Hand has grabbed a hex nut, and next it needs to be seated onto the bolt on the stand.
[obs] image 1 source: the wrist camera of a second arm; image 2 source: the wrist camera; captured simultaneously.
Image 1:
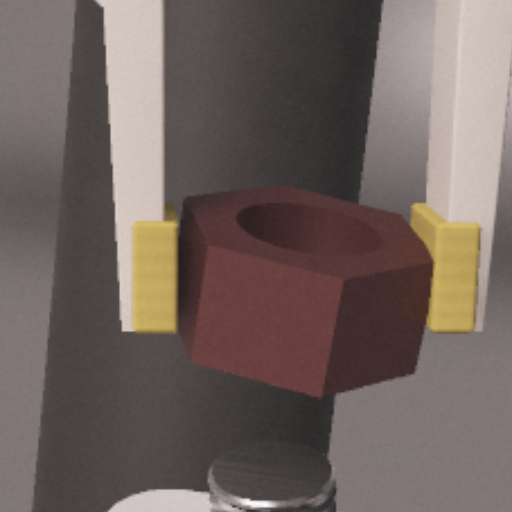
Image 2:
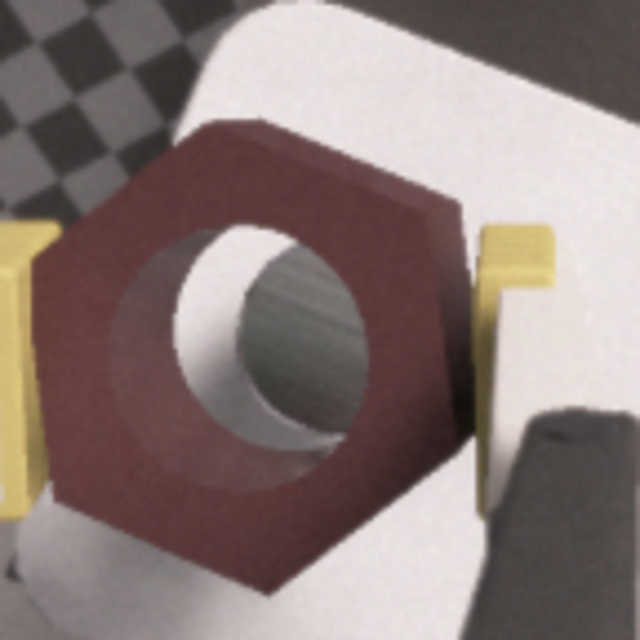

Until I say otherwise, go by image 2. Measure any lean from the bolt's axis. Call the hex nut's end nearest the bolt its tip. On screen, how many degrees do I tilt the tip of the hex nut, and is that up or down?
2.6°, down
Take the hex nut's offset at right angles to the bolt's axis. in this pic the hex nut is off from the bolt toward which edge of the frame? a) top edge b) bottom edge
a
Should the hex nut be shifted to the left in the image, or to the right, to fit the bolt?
It should be shifted to the right.
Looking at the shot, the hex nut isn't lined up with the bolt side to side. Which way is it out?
Left
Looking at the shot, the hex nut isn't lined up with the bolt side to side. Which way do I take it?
Right
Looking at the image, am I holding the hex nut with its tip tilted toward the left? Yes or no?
No
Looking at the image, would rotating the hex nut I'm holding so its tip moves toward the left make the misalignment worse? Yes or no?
No
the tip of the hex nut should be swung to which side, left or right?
left
